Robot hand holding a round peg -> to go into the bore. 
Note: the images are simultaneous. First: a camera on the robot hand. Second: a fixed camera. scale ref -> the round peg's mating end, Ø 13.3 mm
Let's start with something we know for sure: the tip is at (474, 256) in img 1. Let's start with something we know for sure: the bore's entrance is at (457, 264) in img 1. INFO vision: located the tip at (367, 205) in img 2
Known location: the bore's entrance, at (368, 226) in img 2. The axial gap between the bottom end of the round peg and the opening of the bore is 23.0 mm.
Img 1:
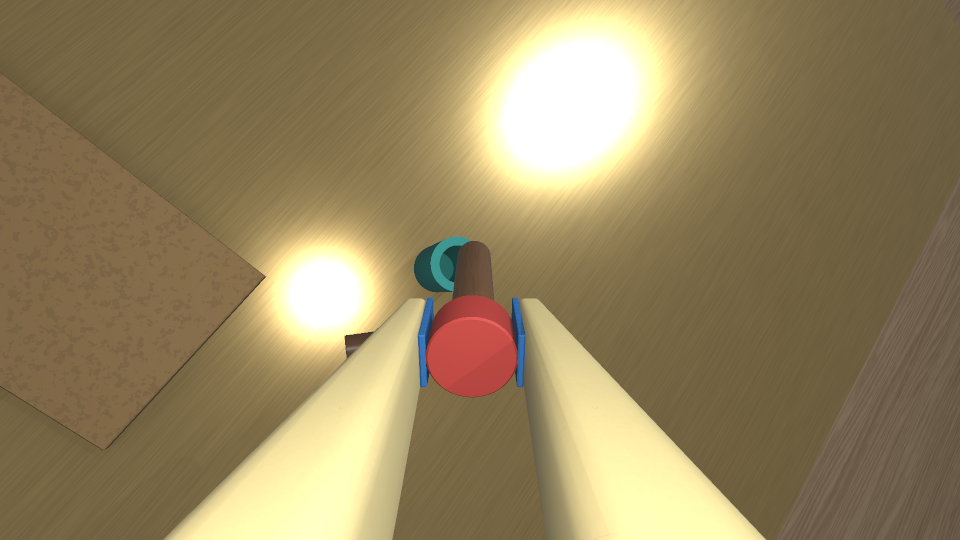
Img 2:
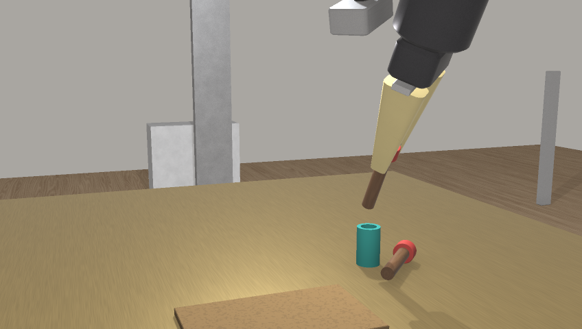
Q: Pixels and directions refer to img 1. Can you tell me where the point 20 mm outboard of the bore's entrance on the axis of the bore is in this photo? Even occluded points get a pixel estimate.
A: (471, 261)
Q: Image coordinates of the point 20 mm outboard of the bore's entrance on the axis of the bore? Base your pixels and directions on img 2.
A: (369, 208)
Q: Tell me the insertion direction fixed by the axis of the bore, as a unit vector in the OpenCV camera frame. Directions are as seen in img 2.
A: [0.00, 0.98, 0.18]
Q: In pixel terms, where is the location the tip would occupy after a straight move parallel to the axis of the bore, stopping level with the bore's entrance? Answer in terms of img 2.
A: (367, 226)
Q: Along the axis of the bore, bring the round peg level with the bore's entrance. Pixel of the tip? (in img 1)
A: (458, 260)
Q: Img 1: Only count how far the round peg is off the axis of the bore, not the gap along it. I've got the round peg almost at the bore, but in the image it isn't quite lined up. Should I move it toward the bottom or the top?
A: bottom
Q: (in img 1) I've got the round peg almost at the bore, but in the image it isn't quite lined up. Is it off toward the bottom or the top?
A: top
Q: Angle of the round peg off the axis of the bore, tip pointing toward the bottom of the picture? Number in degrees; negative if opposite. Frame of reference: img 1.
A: -18
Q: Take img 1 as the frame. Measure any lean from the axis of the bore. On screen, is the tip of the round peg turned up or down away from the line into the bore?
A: up
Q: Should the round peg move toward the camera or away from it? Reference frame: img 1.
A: toward
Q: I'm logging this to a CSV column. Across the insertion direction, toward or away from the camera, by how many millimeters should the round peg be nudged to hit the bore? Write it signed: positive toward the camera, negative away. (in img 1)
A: 0.8
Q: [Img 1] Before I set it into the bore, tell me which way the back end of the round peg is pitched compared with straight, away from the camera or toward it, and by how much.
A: Toward the camera by 23°
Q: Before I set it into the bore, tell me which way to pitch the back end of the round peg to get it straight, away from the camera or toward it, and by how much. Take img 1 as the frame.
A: Away from the camera by 23°
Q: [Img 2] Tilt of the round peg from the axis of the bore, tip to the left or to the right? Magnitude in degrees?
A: 15° left
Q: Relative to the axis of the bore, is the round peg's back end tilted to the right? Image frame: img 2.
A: yes
